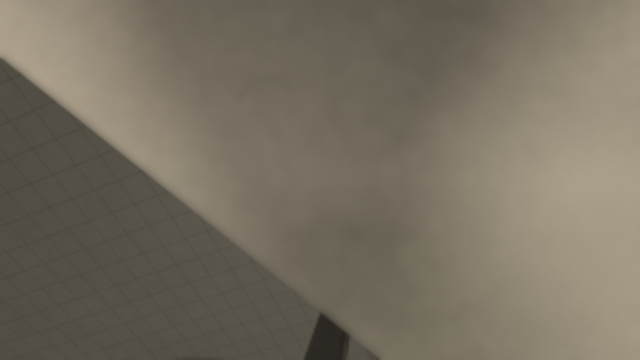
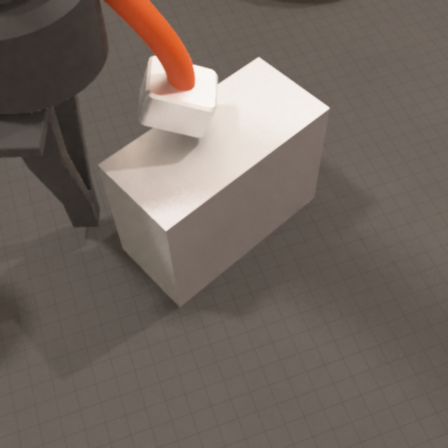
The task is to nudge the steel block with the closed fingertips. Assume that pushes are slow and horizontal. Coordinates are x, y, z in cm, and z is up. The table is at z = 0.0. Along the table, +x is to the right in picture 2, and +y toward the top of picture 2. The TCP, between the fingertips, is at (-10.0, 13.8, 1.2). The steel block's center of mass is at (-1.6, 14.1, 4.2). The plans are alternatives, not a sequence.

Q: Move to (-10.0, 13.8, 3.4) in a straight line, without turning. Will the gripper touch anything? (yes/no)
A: no

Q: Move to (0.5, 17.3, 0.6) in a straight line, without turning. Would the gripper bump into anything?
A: Yes

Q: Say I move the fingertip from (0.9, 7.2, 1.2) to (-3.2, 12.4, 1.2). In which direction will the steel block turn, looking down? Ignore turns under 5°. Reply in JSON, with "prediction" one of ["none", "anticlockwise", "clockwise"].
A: {"prediction": "clockwise"}

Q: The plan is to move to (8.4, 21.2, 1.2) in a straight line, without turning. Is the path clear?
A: No.

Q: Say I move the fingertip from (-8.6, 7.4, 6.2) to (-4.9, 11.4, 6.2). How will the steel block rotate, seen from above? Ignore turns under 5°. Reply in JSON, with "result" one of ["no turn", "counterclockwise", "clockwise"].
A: {"result": "no turn"}

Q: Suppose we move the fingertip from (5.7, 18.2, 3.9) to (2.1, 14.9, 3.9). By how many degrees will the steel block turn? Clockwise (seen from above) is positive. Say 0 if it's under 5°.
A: 15
